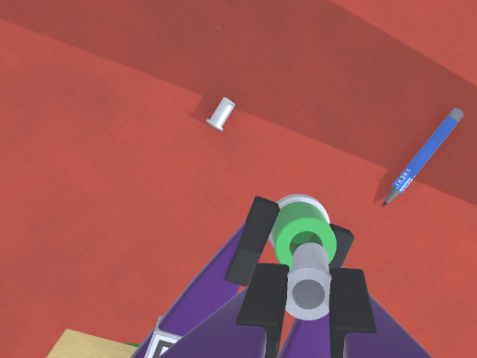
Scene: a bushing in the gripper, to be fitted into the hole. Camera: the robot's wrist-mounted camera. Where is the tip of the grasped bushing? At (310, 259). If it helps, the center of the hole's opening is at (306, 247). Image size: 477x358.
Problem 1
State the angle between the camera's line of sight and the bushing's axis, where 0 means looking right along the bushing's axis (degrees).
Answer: 21.9 degrees
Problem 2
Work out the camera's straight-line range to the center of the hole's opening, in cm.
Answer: 14.2 cm
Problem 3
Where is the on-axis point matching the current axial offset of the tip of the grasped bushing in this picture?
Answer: (310, 259)
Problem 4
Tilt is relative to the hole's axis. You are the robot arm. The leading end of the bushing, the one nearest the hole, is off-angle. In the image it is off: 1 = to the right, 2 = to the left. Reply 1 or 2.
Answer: 1
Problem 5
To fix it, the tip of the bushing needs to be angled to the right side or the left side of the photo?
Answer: It needs to be angled to the left side.
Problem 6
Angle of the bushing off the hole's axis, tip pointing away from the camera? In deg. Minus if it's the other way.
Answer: 3.9
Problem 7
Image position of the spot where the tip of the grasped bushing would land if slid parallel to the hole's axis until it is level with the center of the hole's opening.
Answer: (306, 247)
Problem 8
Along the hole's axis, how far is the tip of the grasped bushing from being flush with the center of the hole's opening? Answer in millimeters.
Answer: 9.8 mm
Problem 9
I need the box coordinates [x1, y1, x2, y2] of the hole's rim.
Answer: [289, 231, 322, 262]
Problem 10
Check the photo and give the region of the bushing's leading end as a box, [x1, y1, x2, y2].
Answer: [292, 242, 328, 275]
